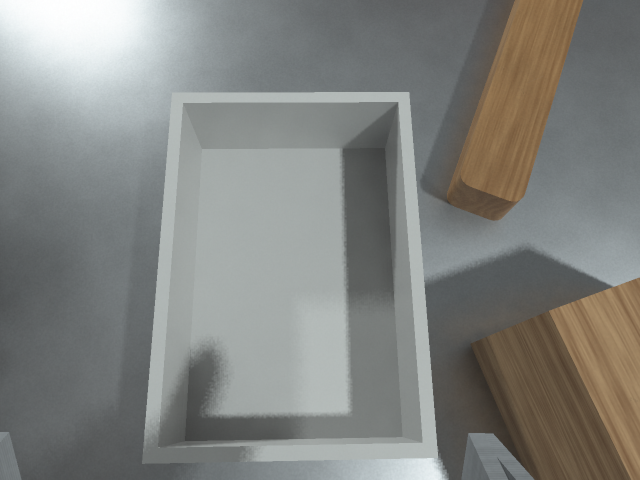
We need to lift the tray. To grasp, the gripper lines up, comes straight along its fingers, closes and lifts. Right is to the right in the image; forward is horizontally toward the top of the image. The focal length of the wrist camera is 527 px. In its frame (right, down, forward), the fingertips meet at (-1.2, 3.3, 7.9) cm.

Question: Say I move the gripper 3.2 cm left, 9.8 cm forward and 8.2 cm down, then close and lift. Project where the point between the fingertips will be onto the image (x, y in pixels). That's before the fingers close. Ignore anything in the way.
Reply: (192, 139)

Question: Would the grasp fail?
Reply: No

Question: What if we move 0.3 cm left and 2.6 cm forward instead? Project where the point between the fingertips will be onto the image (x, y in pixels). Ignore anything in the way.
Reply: (233, 286)
